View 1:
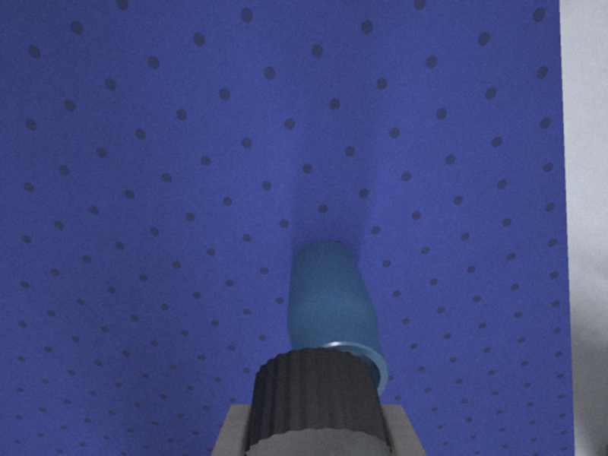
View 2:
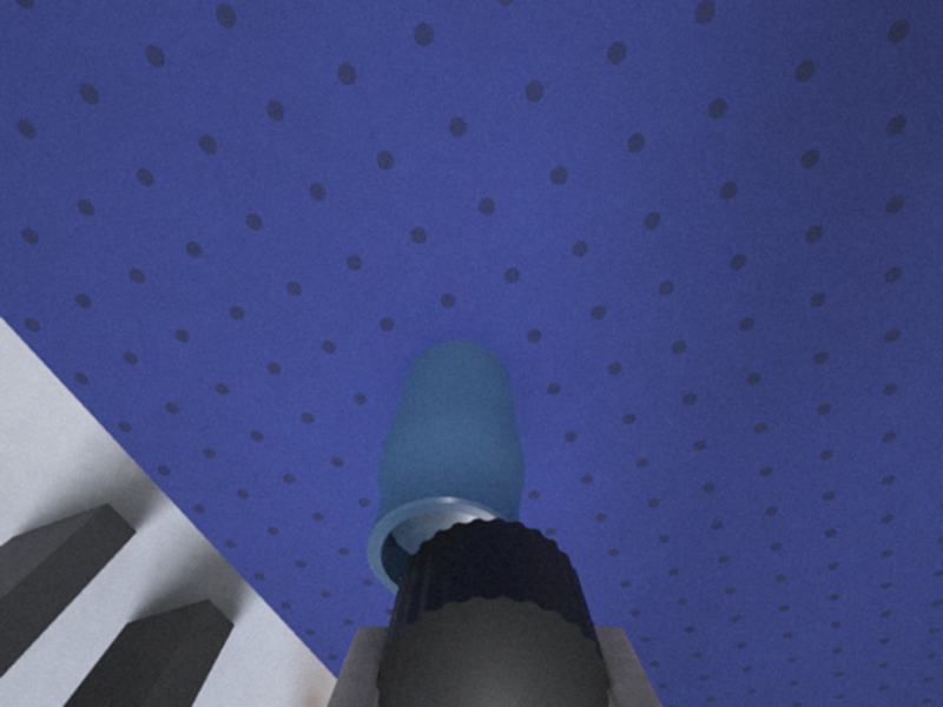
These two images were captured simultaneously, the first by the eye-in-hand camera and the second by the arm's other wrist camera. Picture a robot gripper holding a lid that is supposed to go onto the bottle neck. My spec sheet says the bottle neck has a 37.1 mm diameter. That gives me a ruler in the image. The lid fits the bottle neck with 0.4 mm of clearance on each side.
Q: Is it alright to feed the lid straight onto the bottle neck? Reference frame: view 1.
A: No. Swing the lid's tail end 11° toward the viewer, pivoting on its leading end. Move the lid 9.6 mm to the right and 7.1 mm away from the viewer. Then push it straight on.
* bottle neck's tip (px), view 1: (340, 380)
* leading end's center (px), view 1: (314, 381)
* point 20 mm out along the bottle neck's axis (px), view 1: (349, 439)
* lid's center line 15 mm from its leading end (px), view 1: (316, 432)
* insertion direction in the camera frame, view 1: [-0.01, -0.37, 0.93]
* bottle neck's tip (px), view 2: (445, 559)
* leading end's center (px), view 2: (489, 597)
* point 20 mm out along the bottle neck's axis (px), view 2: (438, 651)
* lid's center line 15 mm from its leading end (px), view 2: (491, 660)
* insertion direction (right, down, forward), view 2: [0.01, -0.41, 0.91]
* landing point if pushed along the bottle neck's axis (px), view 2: (488, 577)
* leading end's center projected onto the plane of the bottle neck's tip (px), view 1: (313, 369)
